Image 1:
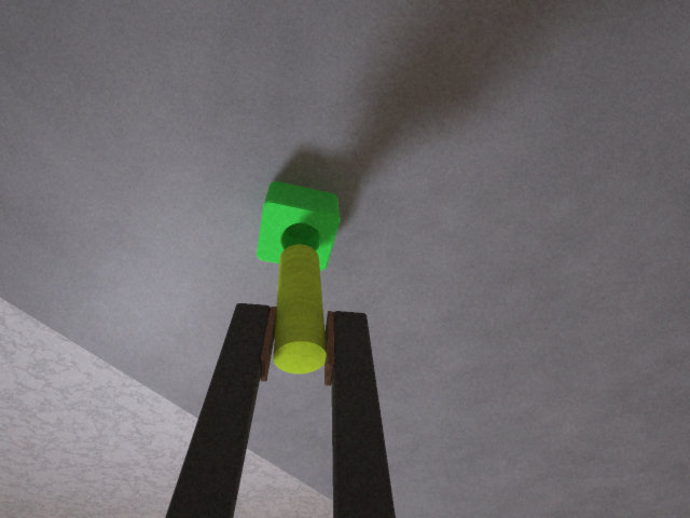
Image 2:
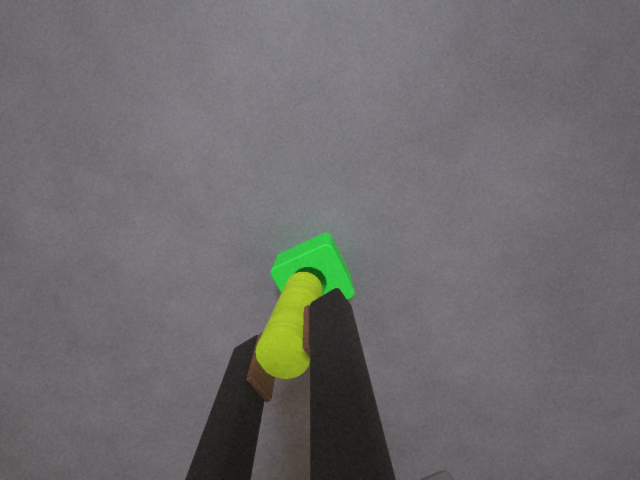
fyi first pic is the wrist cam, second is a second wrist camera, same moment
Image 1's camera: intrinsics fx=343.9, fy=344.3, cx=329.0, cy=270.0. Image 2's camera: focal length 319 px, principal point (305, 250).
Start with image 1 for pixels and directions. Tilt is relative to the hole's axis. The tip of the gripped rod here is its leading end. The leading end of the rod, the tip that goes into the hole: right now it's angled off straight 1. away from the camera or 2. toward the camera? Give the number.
2
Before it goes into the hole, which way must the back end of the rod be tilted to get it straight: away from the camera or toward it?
The back end must be tilted 3° toward the camera.
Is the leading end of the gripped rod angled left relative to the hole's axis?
yes
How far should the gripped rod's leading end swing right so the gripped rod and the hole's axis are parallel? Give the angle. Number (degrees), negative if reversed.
3
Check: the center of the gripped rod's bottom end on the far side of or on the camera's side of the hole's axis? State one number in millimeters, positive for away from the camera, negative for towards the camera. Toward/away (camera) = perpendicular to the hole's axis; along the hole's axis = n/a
3.2
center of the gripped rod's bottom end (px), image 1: (299, 260)
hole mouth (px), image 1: (301, 240)
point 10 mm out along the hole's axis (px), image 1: (300, 252)
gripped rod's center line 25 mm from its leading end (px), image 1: (299, 300)
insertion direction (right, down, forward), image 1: [-0.03, -0.59, 0.81]
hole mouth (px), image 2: (308, 284)
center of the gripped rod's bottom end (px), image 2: (303, 289)
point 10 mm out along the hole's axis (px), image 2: (307, 293)
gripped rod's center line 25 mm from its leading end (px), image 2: (295, 314)
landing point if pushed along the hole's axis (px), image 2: (305, 279)
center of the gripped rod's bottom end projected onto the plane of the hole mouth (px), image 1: (300, 246)
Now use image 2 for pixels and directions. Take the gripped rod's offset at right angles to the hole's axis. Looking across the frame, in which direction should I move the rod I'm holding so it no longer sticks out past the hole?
To the right.
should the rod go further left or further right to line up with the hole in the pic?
further right
